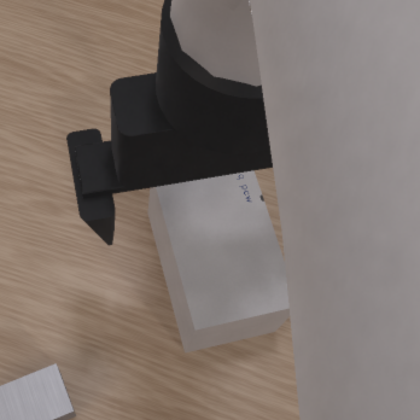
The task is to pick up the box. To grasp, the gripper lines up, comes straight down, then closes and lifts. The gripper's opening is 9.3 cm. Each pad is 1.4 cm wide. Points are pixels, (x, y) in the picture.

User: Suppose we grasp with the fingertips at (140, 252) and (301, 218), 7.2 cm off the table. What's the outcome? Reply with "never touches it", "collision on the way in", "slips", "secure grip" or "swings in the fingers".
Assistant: never touches it
